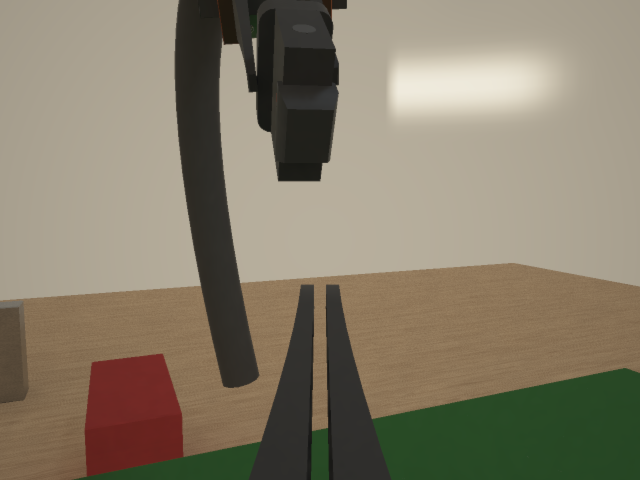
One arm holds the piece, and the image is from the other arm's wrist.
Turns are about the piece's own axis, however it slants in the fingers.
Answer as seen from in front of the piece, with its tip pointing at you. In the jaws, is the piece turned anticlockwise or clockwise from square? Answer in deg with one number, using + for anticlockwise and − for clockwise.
-7
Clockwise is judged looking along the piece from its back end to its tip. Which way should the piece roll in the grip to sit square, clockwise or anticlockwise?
clockwise
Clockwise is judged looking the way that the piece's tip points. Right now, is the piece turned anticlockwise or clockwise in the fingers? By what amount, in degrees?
7° anticlockwise
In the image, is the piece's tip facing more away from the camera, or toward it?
toward
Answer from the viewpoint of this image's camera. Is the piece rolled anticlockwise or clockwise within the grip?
clockwise
